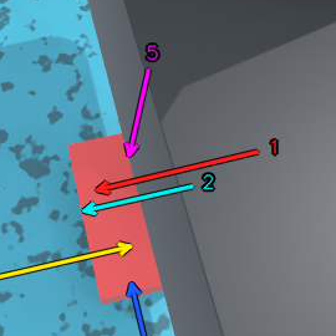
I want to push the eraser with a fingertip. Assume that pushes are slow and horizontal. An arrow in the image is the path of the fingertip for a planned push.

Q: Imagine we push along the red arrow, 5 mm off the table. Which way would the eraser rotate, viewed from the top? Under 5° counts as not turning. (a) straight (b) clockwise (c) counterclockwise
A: c
